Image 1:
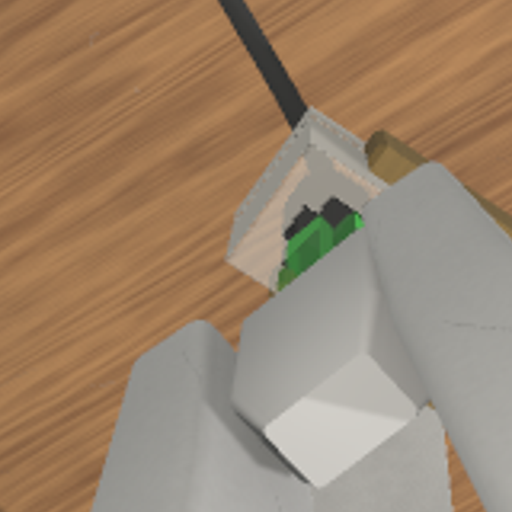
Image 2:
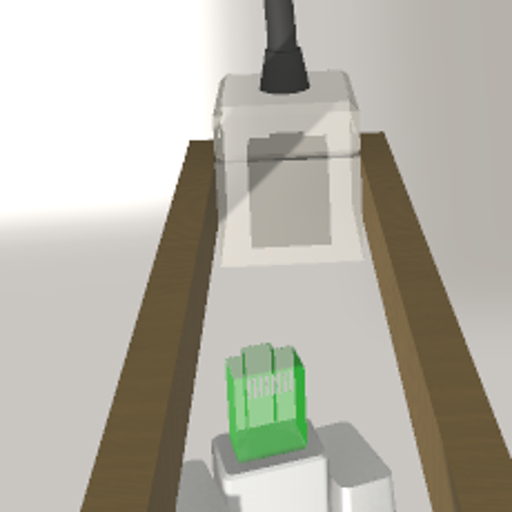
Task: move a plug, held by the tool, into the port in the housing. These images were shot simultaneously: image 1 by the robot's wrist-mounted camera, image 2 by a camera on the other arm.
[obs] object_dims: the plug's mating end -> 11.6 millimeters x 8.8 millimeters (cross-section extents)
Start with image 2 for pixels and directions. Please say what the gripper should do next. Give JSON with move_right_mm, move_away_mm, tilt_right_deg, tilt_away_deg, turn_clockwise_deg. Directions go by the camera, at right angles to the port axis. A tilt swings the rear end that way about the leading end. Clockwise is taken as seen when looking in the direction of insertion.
{"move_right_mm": 5.2, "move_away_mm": -3.0, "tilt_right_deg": 0, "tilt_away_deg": 0, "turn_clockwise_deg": -15}
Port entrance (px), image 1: [327, 243]
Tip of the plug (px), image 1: [334, 261]
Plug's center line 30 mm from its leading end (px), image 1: [339, 377]
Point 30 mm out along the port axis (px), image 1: [329, 334]
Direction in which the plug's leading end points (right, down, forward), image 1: [-0.03, -0.27, 0.96]
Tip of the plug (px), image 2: [264, 361]
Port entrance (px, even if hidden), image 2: [291, 236]
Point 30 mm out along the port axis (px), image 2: [298, 411]
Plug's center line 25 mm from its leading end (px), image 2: [271, 498]
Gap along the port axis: 23 mm
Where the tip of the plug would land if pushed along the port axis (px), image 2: [257, 230]
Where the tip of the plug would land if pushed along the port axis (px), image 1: [332, 202]
